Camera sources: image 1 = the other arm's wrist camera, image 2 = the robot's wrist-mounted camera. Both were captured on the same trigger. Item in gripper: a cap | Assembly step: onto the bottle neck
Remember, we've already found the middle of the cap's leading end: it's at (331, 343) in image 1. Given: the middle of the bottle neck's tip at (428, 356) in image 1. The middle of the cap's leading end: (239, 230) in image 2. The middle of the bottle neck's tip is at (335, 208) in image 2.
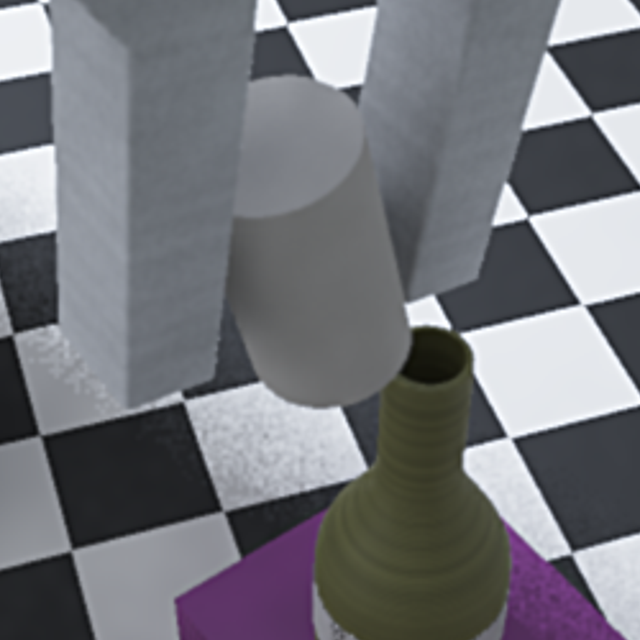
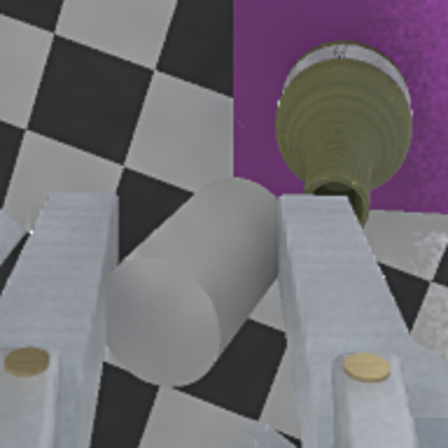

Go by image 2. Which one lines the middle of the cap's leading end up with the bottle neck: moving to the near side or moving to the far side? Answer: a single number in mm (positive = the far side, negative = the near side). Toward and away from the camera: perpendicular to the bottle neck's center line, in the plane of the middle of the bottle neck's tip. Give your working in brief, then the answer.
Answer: Image 2: leading end at (239, 230), bottle neck at (335, 208)
Image 1: leading end at (331, 343), bottle neck at (428, 356)
Let g be the gap along the axis, d the offset away from image 2's camera, and s the offset to the right in image 2
s ≈ -13.7 mm
In image 2 it looks 5.1 mm out along the axis: 0.39 g + 0.92 d + 0.09 s = 5.1
In image 1 it looks 0.6 mm out along the axis: 0.68 g - 0.61 d + 0.39 s = 0.6
Solving: g = 10.8 mm, d = 2.3 mm
So: -2.3
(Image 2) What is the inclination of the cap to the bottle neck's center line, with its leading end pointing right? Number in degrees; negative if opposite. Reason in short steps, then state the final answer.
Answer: Leading end at (239, 230)
30 mm back along its center line: (157, 321)
If it were straight, that would be at (209, 332)
The difference has a component of 53.4 px left
At about 8.04 px/mm, that's 53.4 / 8.04 = 6.6 mm
Its back end leans asin(6.6 / 30) = 13° that way, so its leading end points right
So: 13
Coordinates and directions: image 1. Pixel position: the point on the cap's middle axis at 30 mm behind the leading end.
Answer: (270, 146)
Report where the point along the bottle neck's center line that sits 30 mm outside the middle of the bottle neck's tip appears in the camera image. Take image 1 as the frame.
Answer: (445, 149)
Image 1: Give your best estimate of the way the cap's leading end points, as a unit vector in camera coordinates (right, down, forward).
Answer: [0.19, 0.56, 0.80]
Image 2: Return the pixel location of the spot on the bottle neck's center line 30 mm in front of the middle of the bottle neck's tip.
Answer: (326, 299)
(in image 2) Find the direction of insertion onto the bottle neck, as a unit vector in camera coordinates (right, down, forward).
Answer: [0.19, -0.18, 0.97]
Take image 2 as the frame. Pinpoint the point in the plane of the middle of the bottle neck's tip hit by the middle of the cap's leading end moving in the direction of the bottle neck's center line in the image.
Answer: (248, 202)
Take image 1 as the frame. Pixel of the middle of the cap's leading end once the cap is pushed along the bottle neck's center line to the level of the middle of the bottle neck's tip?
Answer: (330, 410)
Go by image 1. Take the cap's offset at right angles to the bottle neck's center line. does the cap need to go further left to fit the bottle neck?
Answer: no
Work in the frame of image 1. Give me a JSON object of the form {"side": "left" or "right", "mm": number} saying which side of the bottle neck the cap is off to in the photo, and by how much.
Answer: {"side": "left", "mm": 10.7}
